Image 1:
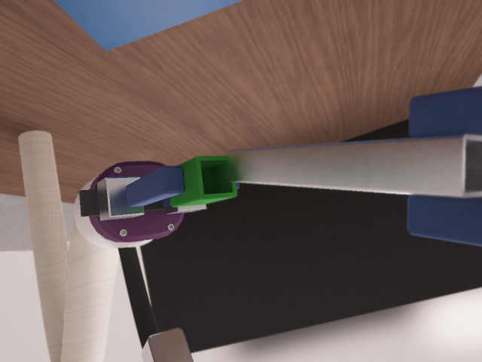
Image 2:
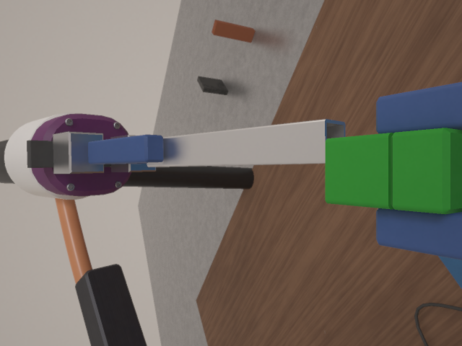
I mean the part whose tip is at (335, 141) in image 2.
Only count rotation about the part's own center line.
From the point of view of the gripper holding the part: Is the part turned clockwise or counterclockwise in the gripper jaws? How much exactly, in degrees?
0°
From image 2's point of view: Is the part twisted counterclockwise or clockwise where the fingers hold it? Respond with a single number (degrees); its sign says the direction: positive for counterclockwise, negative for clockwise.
0
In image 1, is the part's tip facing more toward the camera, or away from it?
away
